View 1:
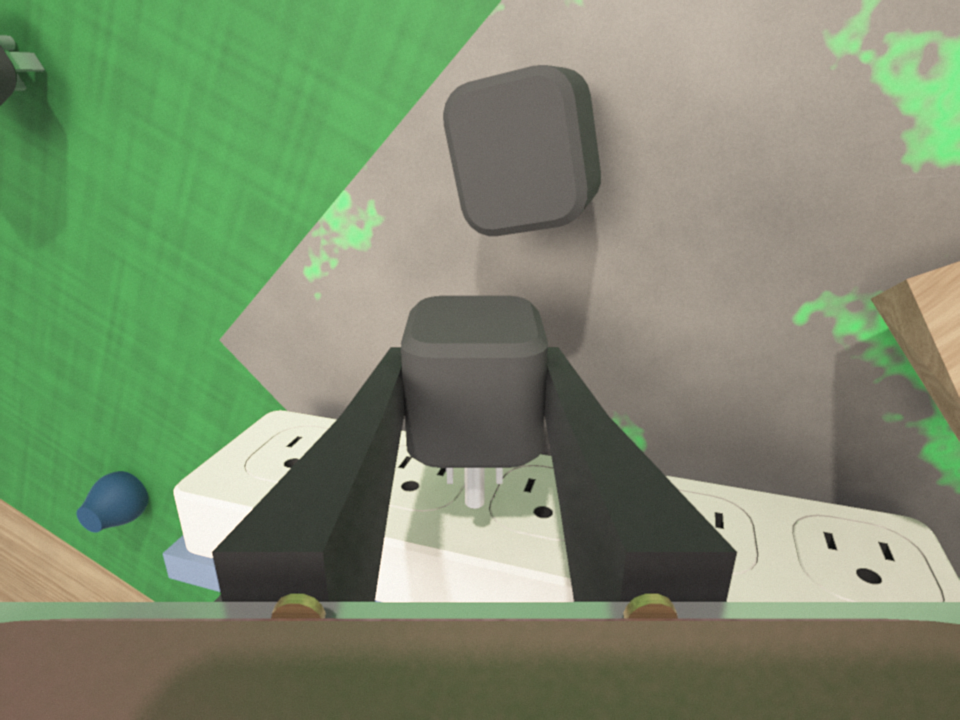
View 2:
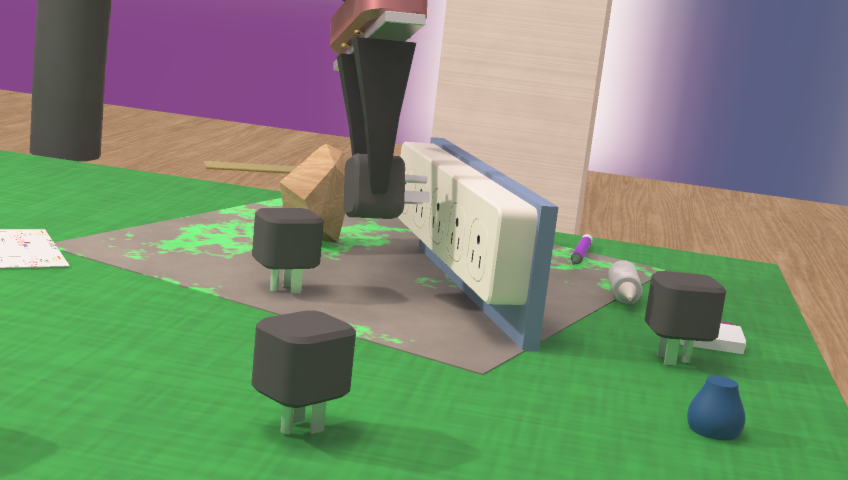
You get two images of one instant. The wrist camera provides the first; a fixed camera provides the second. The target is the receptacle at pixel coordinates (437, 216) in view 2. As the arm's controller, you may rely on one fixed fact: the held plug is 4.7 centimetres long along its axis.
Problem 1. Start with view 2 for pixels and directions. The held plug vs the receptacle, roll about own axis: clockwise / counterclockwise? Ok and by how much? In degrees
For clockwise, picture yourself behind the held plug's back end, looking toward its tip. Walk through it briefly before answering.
Across its tip, its midline runs from (426, 203) to (426, 175)
Matched to the receptacle, that would run from (424, 203) to (427, 176)
So it's rolled about 18° counterclockwise
Answer: counterclockwise, 18°
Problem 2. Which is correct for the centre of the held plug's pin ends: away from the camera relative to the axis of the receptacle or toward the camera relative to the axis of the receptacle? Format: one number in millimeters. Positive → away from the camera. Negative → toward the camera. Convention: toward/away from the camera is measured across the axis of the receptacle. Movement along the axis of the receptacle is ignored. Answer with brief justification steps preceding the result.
View 2: tip at (426, 189), receptacle at (437, 216)
View 1: tip at (474, 489), receptacle at (547, 499)
Let g be the gap along the axis, d the offset away from view 2's camera, and s the offset downward in view 2
s ≈ -15.5 mm
In view 2 it looks 7.0 mm out along the axis: 0.96 g + 0.29 d = 7.0
In view 1 it looks -18.5 mm across the axis (right is positive): 1.0 d - 0.04 s = -18.5
Solving: g = 13.1 mm, d = -19.1 mm
Answer: -19.1
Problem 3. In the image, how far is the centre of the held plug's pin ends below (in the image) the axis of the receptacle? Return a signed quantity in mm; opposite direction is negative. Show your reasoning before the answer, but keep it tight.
Tip at (426, 189), receptacle at (437, 216)
Gap along the axis ≈ 13.3 mm
Pushed straight in, it lands at (447, 190)
Its miss has a component of 25.9 px up in the image
Scale that way ≈ 1.67 px/mm
Offset = 25.9 / 1.67 = 15.5 mm
Answer: -15.5
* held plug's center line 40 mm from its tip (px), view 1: (474, 344)
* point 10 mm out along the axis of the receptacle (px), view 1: (549, 469)
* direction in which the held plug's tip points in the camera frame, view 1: [0.00, 0.92, 0.40]
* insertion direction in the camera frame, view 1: [0.00, 0.92, 0.40]
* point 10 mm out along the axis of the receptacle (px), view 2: (421, 215)
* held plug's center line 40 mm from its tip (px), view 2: (360, 186)
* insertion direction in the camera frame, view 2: [0.96, 0.04, 0.28]
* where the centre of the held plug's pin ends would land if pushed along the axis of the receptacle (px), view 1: (474, 531)
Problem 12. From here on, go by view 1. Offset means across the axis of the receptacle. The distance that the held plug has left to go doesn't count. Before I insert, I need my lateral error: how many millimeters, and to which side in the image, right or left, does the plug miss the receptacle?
19.5 mm, left
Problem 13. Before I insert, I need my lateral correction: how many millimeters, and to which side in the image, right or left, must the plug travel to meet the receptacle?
19.5 mm, right
